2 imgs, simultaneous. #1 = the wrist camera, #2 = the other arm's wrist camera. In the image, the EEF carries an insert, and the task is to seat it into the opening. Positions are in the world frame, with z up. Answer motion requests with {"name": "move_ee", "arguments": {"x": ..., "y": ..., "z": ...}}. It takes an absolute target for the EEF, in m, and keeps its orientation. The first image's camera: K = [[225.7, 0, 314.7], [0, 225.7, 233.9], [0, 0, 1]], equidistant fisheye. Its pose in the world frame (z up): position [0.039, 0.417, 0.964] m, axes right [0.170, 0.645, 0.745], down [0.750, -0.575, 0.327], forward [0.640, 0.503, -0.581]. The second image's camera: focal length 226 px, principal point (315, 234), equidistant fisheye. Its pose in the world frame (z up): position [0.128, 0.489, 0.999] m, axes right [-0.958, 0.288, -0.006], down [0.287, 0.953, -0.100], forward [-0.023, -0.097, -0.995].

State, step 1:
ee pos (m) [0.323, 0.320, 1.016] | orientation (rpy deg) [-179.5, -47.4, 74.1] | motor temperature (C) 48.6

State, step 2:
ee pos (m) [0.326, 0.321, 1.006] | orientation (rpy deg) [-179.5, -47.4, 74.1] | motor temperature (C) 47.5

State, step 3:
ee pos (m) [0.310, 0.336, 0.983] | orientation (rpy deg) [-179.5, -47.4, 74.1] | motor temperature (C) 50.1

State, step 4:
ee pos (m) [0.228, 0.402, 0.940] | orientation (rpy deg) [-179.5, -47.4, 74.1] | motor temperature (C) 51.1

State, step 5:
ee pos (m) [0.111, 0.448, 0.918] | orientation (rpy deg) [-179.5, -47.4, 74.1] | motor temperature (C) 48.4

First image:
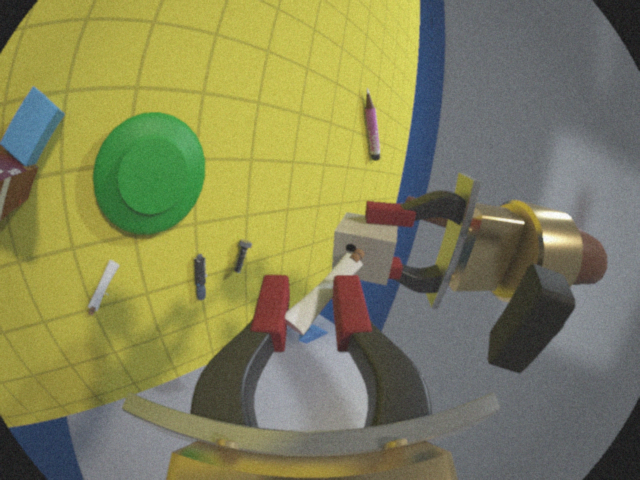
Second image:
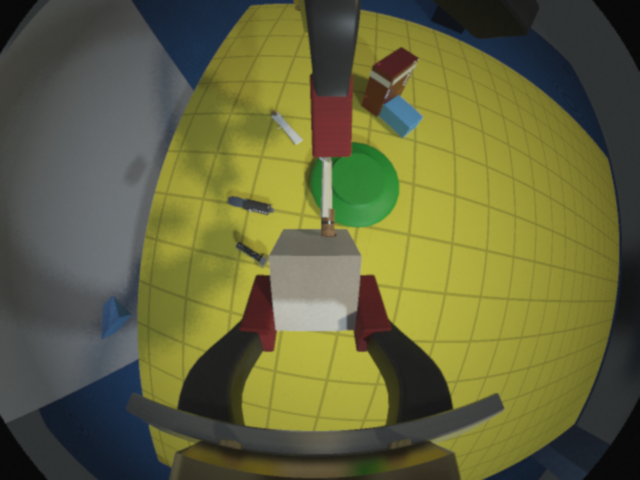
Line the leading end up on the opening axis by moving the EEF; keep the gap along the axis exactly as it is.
{"name": "move_ee", "arguments": {"x": 0.110, "y": 0.447, "z": 0.913}}
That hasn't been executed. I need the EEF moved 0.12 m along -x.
{"name": "move_ee", "arguments": {"x": -0.009, "y": 0.448, "z": 0.918}}
